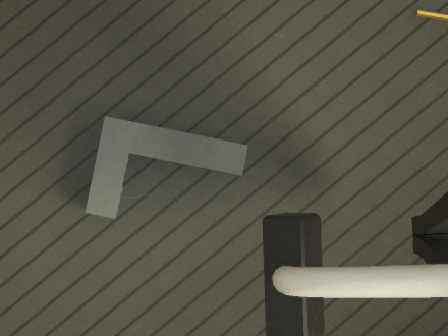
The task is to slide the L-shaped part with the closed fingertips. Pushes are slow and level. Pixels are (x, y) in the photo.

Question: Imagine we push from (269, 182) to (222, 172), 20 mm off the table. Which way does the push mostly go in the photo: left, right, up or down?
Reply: left

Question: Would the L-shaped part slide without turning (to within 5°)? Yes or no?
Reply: Yes
